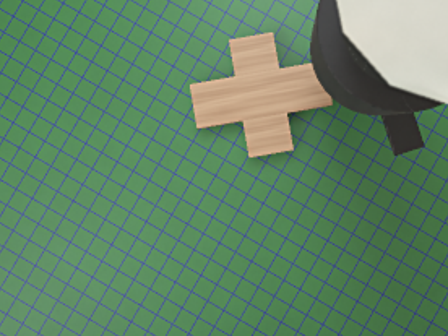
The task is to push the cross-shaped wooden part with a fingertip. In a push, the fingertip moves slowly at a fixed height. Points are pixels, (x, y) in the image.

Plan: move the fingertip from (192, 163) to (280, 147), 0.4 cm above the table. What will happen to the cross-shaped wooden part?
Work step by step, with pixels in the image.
In the image, it goes mostly right.
The center of mass is at (261, 95).
The push's line passes below the center of mass.
Pushing right, below the center of mass, turns it counterclockwise.
Answer: It slides, and turns counterclockwise by about 25° (seen from above).
